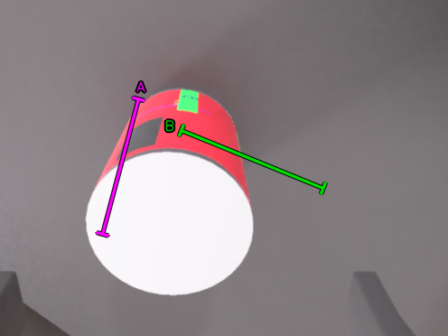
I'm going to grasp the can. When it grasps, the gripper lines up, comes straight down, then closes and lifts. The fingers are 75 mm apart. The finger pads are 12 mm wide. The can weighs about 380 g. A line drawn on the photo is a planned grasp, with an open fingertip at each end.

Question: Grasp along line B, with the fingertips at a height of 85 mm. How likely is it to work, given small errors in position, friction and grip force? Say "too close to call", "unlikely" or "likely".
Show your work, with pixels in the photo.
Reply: Open fingertips: [181, 130] and [323, 188]
Way in: a finger hits the can at [161, 159].
Answer: unlikely
